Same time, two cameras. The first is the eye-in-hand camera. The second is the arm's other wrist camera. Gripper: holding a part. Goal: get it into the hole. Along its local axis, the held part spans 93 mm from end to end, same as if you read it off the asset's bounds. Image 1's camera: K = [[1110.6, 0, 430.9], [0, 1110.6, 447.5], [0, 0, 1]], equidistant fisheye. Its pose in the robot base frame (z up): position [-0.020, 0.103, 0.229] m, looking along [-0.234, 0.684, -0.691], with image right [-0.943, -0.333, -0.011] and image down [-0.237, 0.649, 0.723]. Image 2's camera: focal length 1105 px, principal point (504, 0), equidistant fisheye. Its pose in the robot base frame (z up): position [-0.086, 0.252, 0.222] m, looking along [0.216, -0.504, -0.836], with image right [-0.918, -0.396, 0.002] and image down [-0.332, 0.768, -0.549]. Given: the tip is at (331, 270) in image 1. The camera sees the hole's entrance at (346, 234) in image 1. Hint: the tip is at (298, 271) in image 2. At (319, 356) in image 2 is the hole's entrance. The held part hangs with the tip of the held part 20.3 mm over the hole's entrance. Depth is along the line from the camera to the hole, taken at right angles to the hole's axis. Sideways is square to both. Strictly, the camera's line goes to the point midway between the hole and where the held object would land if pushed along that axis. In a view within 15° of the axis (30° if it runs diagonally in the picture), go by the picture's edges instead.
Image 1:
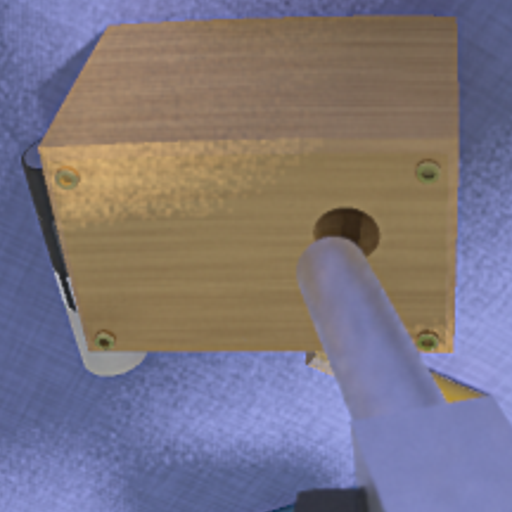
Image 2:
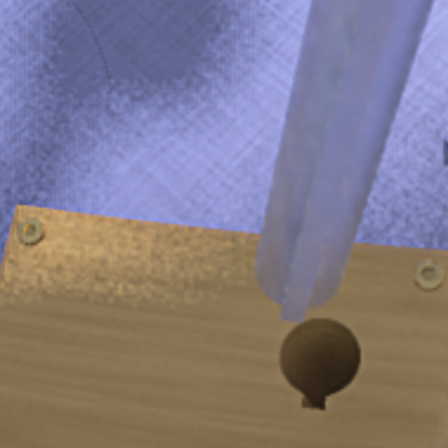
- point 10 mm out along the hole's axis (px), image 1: (342, 266)
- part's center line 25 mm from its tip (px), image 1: (359, 330)
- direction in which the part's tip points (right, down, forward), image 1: [-0.25, -0.50, 0.83]
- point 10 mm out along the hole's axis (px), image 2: (309, 339)
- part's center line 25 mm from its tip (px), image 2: (326, 165)
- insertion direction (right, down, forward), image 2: [0.00, 0.55, 0.84]
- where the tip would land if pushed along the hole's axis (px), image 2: (320, 314)
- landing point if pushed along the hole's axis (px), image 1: (340, 205)
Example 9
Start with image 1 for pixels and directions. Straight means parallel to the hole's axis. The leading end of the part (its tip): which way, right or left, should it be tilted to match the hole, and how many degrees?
Right, 13°
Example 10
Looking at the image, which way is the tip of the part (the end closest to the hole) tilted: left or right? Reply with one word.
left
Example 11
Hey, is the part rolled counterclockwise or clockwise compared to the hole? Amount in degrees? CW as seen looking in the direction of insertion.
2° counterclockwise
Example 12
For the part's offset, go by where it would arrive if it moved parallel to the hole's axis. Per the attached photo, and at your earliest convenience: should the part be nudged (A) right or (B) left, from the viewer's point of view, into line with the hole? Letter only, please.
A
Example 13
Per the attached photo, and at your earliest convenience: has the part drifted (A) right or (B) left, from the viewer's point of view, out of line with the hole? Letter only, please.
B
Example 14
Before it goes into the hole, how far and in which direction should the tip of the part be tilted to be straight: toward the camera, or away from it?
17° toward the camera
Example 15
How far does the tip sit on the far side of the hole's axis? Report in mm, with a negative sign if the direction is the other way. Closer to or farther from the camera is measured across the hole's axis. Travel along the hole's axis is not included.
-6.7
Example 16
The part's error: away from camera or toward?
Toward the camera.
